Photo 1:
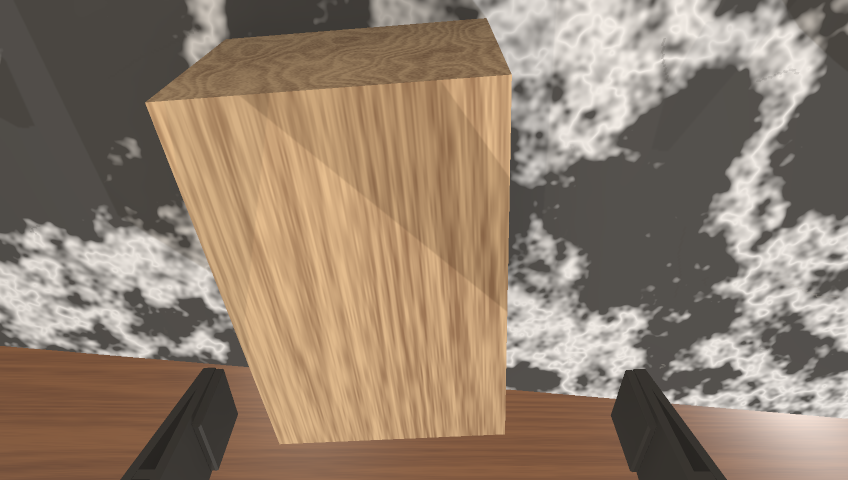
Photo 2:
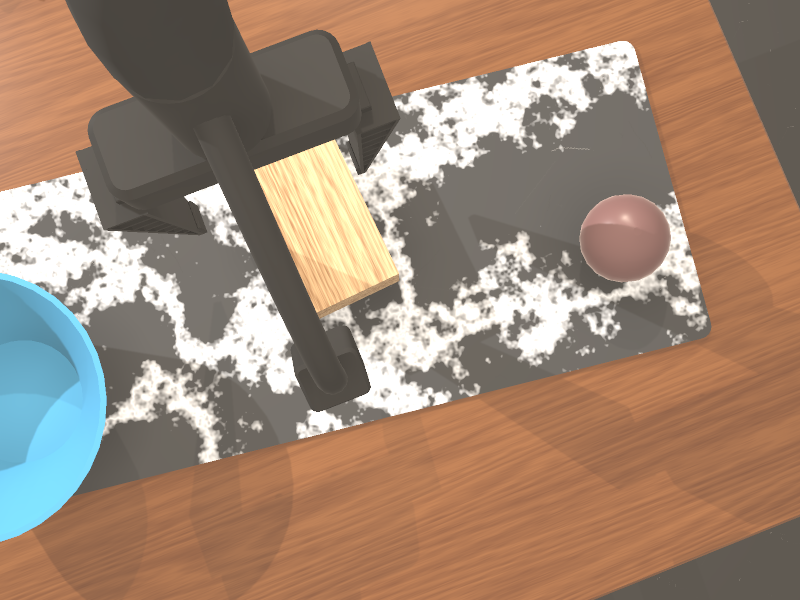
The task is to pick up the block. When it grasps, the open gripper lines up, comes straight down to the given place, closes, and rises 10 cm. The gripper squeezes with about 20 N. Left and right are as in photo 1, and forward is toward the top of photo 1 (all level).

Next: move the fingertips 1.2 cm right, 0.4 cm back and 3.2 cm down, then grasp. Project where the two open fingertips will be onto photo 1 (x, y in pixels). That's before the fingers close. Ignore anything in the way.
(305, 314) and (620, 315)

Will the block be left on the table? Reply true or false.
true

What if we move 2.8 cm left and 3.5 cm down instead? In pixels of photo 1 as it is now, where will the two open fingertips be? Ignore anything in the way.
(175, 297) and (490, 298)

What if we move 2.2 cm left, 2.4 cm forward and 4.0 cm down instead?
(178, 220) and (513, 221)

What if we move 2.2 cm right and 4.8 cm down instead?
(346, 271) and (641, 272)

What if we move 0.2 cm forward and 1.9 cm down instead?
(251, 330) and (598, 331)
